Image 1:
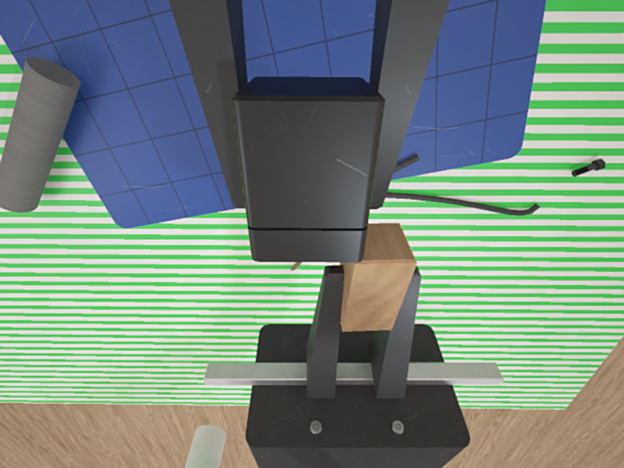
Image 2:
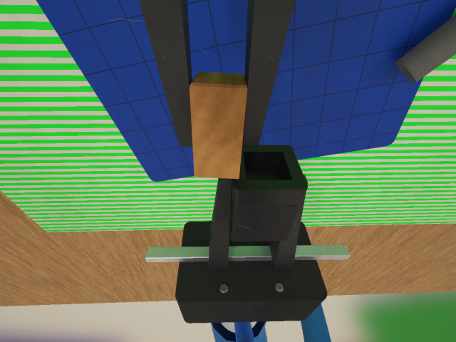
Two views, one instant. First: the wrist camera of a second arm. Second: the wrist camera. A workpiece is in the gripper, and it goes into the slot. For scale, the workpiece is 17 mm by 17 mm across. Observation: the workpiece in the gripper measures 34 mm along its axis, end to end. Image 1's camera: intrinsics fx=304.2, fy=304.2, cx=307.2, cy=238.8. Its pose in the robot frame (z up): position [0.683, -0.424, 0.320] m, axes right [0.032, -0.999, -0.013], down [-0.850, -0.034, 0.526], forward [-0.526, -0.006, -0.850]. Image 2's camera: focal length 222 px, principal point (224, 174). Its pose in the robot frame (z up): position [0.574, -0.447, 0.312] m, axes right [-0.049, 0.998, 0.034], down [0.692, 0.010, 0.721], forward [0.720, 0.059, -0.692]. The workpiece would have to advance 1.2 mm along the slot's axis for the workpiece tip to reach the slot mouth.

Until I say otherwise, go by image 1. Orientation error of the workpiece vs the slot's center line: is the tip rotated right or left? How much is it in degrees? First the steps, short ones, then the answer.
Tip at (379, 240)
30 mm back along its center line: (363, 303)
If it were straight, that would be at (367, 312)
The difference has a component of 3.2 px left
At about 2.93 px/mm, that's 3.2 / 2.93 = 1.1 mm
Its tail end leans asin(1.1 / 30) = 2° that way, so its tip points right
=> 2 deg right
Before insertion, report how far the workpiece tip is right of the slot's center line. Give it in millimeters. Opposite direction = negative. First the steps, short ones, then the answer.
Tip at (379, 240), slot at (307, 231)
Gap along the axis ≈ 1.2 mm
Pushed straight in, it lands at (379, 236)
Its miss has a component of 72.6 px right
Scale that way ≈ 3.5 px/mm
Offset = 72.6 / 3.5 = 20.7 mm
=> 20.7
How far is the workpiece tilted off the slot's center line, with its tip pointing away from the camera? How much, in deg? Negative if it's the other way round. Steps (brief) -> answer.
Tip at (379, 240)
30 mm back along its center line: (363, 303)
If it were straight, that would be at (367, 312)
The difference has a component of 7.9 px farther from the camera
At about 2.15 px/mm, that's 7.9 / 2.15 = 3.7 mm
Its tail end leans asin(3.7 / 30) = 7° that way, so its tip points closer to the camera
=> -7
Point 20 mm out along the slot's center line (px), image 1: (307, 282)
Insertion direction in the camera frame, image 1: [0.01, -0.82, -0.57]
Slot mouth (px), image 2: (266, 164)
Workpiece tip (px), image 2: (217, 166)
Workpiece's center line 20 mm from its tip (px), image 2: (218, 120)
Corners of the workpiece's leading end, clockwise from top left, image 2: (201, 156), (236, 157), (237, 179), (196, 177)
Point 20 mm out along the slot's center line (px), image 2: (274, 123)
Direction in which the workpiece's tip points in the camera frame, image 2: [-0.04, 0.81, 0.59]
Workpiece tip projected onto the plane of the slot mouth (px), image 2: (217, 169)
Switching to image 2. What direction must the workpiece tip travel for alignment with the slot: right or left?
Right
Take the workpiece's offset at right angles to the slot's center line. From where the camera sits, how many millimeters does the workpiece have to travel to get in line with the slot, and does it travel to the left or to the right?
20.0 mm, to the right
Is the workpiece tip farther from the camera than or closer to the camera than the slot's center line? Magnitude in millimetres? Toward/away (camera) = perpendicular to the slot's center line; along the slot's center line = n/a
5.6 mm closer
